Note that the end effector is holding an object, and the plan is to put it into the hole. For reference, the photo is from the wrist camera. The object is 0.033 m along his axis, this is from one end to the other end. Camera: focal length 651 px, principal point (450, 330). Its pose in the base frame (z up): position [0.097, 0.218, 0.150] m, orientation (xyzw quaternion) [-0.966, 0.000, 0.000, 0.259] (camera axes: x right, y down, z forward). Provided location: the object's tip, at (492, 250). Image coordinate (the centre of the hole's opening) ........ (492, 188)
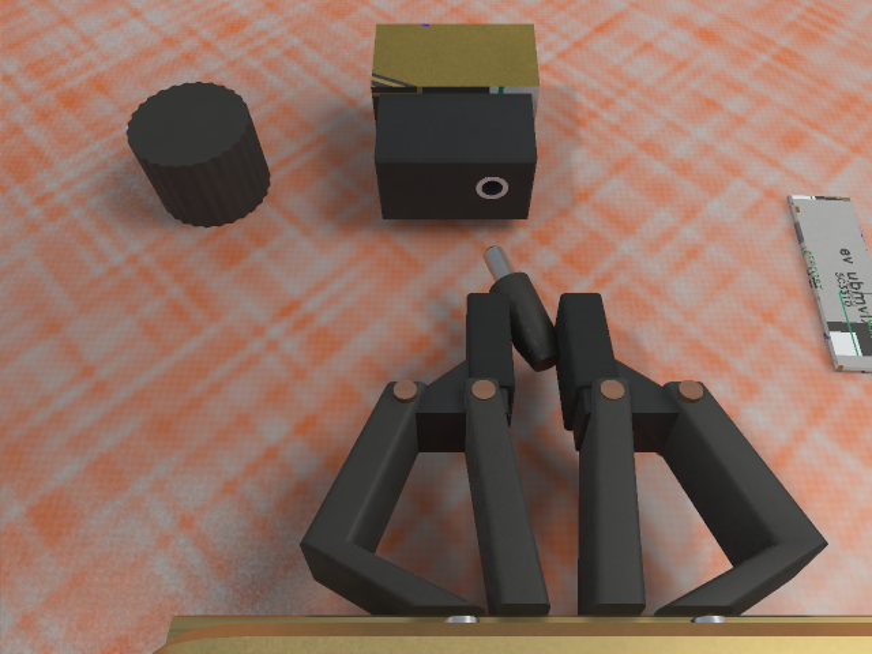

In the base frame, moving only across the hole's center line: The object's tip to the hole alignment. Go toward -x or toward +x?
+x
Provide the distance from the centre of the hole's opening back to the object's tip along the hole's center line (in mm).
21
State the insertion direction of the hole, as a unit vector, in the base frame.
[0.00, 1.00, 0.00]
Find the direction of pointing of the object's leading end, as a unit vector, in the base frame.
[-0.34, 0.94, 0.01]
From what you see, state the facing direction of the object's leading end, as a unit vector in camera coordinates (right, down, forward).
[-0.34, -0.82, 0.46]
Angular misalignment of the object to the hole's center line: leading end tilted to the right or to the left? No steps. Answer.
Left
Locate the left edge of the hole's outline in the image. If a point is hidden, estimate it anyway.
(481, 188)
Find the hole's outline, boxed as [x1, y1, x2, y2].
[481, 180, 502, 195]
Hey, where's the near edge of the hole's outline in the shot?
(491, 180)
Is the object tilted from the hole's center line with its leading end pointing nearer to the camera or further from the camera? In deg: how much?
2 degrees nearer
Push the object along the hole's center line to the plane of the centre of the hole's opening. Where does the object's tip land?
(489, 186)
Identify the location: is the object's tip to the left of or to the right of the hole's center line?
Left
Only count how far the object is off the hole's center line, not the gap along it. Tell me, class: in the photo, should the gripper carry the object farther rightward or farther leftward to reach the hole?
It should carry it farther rightward.
